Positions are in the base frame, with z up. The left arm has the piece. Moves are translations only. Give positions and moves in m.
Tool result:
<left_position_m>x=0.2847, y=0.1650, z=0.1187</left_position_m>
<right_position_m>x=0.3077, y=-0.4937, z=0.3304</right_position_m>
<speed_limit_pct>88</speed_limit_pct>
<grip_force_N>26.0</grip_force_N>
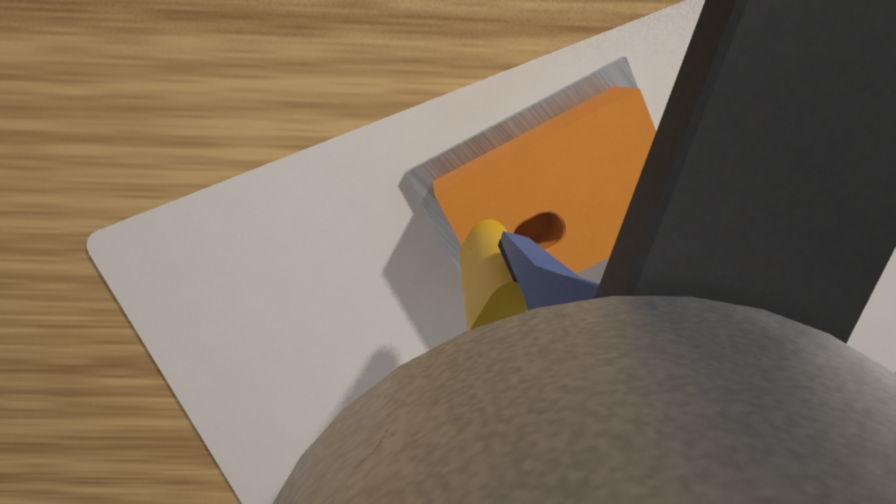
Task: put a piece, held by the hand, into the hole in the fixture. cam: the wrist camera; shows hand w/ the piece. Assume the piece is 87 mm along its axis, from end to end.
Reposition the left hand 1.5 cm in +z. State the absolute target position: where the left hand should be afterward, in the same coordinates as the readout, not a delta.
x=0.2847, y=0.1650, z=0.1337
